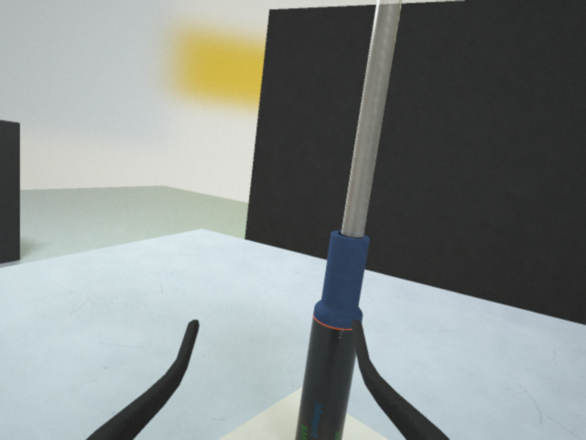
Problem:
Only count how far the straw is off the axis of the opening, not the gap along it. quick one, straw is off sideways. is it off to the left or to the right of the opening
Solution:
to the right
